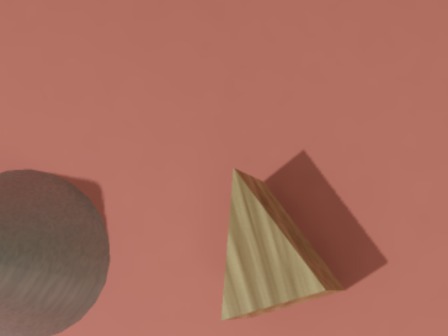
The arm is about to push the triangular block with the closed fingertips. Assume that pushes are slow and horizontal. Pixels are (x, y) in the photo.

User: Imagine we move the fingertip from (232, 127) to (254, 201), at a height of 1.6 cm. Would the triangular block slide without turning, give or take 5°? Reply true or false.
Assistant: true
